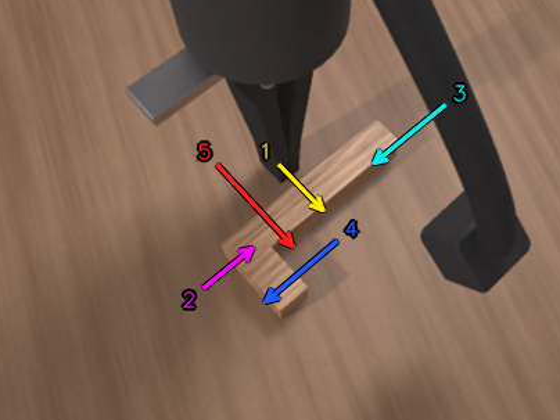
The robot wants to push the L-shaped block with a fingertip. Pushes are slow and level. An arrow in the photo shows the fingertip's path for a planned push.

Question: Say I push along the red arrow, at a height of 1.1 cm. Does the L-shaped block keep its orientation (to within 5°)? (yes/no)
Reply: no
